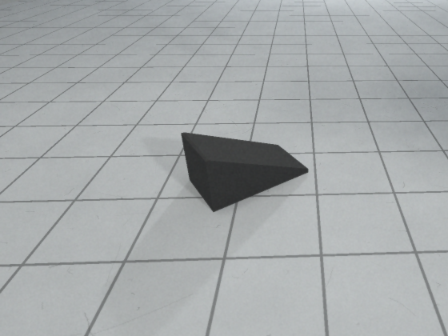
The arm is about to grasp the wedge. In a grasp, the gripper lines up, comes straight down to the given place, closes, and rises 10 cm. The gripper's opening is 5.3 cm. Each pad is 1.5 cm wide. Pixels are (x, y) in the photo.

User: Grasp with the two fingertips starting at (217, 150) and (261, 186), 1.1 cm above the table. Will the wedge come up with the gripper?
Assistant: Yes
